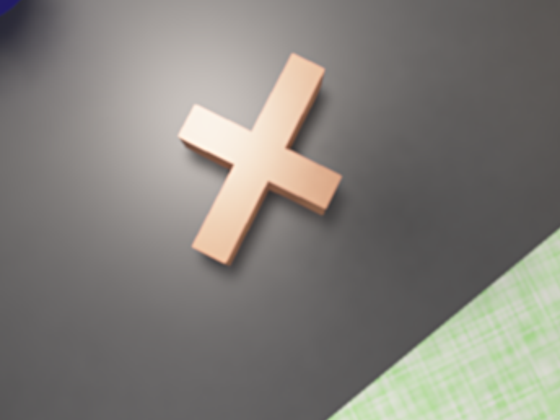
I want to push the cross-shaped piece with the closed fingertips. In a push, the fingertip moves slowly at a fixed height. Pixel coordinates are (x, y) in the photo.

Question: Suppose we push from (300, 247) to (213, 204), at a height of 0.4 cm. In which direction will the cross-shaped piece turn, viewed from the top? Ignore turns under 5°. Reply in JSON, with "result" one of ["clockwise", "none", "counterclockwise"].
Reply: {"result": "clockwise"}
